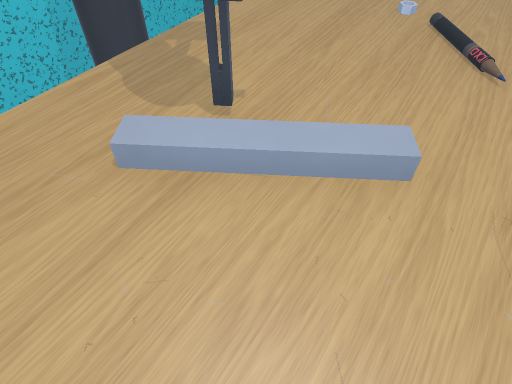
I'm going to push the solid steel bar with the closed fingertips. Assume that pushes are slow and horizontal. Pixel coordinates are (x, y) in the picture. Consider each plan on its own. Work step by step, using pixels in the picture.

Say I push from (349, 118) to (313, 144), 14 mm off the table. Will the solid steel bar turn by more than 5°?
Center of mass: (263, 147)
Looking along the push, its line passes 25 mm left of the center of mass.
Pushing on the left turns it clockwise.
Answer: Yes.

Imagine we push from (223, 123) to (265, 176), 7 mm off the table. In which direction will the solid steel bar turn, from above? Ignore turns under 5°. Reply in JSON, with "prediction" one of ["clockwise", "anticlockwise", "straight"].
Center of mass: (263, 147)
Looking along the push, its line passes 11 mm right of the center of mass.
Pushing on the right turns it counterclockwise.
Answer: {"prediction": "anticlockwise"}

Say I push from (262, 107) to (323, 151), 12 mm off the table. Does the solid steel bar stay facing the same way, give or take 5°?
Center of mass: (263, 147)
Looking along the push, its line passes 29 mm left of the center of mass.
Pushing on the left turns it clockwise.
Answer: No.

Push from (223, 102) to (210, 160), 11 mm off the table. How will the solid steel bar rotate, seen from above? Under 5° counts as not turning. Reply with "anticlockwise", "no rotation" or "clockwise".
Center of mass: (263, 147)
Looking along the push, its line passes 36 mm right of the center of mass.
Pushing on the right turns it counterclockwise.
Answer: anticlockwise

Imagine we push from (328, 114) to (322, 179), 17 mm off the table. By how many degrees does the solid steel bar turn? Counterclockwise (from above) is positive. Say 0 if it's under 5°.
Center of mass: (263, 147)
Looking along the push, its line passes 43 mm left of the center of mass.
Pushing on the left turns it clockwise.
Answer: -30
